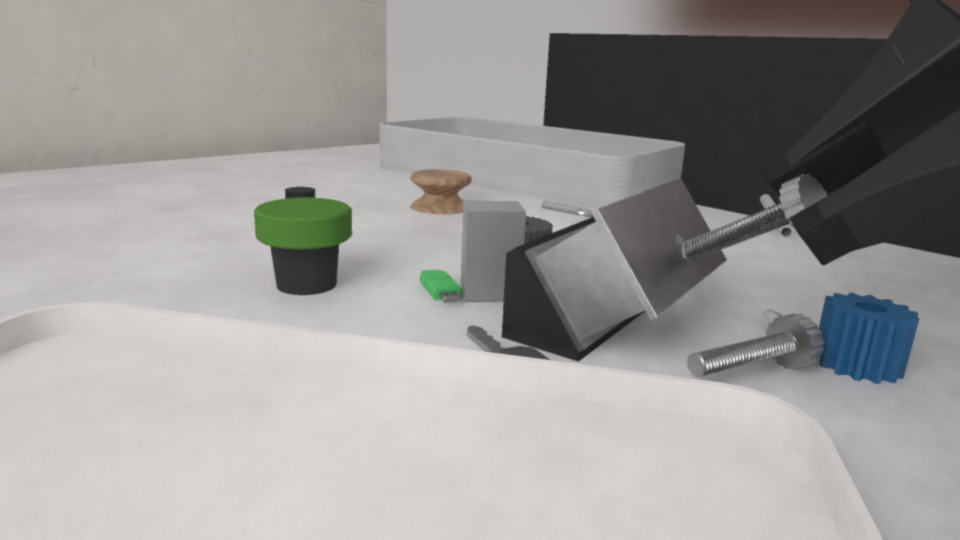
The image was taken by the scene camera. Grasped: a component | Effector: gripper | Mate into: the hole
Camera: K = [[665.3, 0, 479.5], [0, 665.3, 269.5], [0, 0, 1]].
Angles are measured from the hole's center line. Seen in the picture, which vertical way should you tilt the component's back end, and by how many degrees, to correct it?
Up, 4°
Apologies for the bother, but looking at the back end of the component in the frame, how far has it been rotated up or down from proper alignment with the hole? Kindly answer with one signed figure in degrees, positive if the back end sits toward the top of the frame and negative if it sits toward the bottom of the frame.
-4°
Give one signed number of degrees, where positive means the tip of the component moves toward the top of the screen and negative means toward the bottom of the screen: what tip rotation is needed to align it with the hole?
-4
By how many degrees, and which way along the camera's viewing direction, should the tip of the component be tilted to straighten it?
12° toward the camera
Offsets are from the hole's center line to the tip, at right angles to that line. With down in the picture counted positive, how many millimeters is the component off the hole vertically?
2.8 mm
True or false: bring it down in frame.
False
